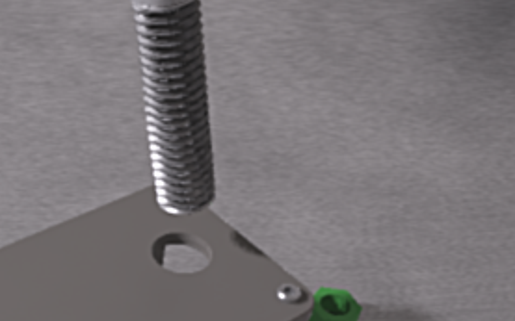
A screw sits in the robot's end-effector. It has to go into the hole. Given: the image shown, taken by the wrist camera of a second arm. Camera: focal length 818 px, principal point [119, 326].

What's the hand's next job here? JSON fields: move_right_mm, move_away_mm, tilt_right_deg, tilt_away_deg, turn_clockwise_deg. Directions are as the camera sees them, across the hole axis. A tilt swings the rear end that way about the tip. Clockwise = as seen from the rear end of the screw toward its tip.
{"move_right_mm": 0.6, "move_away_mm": -2.7, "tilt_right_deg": 12, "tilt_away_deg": -4, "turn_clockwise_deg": 0}
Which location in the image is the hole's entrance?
[181, 252]
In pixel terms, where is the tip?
[186, 199]
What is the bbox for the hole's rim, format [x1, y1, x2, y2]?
[151, 232, 212, 272]
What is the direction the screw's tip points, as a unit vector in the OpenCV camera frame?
[0.14, 0.74, 0.65]
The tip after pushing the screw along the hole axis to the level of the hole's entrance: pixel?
[180, 243]
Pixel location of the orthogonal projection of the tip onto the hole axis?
[188, 207]
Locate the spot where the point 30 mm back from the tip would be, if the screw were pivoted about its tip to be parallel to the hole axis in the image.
[207, 62]
